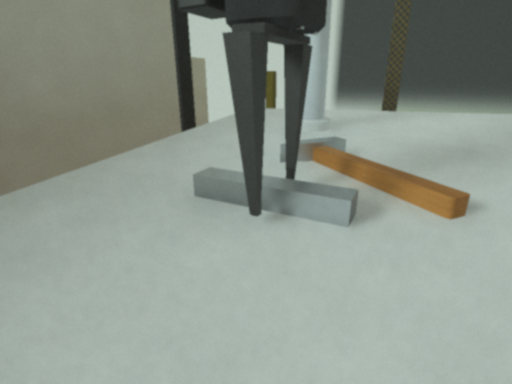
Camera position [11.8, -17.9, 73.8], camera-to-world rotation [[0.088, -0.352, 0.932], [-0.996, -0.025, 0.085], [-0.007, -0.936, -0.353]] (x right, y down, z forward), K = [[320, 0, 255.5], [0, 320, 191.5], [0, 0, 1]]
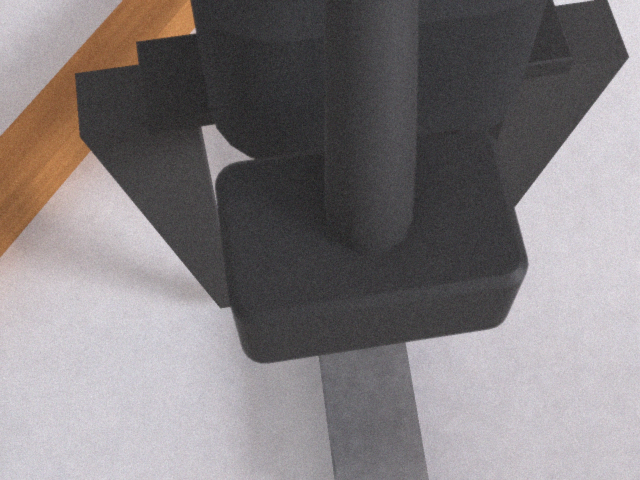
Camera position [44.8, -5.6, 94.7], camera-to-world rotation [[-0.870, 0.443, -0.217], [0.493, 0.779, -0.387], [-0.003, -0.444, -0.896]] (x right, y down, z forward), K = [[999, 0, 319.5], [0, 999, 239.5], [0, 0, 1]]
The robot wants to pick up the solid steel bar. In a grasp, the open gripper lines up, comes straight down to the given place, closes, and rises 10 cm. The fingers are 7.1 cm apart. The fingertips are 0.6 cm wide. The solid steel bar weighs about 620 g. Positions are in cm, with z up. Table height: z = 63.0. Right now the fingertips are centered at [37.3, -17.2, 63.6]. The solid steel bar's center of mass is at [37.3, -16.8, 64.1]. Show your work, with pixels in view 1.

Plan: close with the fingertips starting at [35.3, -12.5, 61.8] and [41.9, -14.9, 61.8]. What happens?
Open fingertips: [216, 225] and [253, 196]
Their height above the table: -1.2 cm
Way in: a finger hits the table at [255, 187].
Answer: A finger hits the table on the way in.
